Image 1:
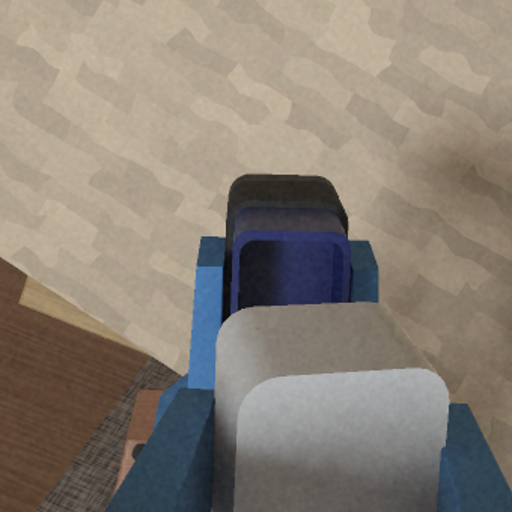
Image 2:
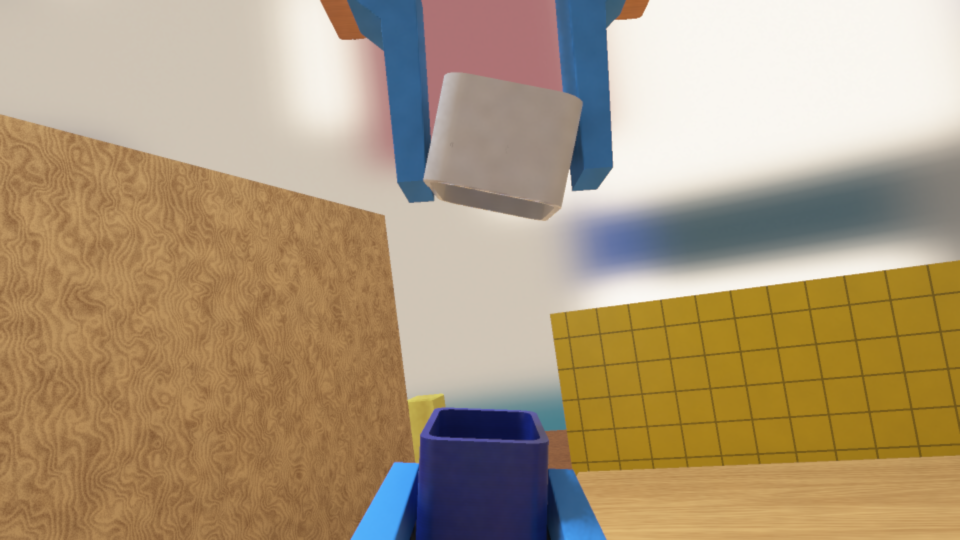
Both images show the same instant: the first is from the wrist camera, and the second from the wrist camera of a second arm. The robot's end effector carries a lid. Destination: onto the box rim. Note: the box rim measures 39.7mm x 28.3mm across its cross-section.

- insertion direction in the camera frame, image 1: [-0.06, -0.10, 0.99]

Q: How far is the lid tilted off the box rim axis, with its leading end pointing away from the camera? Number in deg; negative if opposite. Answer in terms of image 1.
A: -6

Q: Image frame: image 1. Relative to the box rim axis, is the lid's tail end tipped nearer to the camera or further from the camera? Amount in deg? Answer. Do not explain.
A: further, 6°
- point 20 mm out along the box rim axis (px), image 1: (293, 343)
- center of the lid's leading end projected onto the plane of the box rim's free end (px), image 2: (484, 422)
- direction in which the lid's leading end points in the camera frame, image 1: [-0.22, -0.18, 0.96]
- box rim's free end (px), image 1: (289, 311)
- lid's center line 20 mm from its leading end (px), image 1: (332, 490)
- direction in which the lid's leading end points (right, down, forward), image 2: [-0.20, 0.98, 0.01]

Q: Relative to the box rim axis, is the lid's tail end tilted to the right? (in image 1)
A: yes

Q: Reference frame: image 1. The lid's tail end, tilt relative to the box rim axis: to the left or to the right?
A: right

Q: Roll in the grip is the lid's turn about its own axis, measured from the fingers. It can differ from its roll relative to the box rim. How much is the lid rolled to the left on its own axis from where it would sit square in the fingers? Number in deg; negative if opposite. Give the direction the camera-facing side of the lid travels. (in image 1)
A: -1
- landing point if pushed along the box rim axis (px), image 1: (289, 311)
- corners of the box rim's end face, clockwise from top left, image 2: (435, 407), (535, 410), (551, 444), (417, 439)

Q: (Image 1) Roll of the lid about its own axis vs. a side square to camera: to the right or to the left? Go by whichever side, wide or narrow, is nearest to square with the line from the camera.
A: right
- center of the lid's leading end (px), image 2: (492, 203)
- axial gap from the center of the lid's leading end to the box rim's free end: 55.0 mm
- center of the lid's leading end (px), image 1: (303, 419)
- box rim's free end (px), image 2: (484, 422)
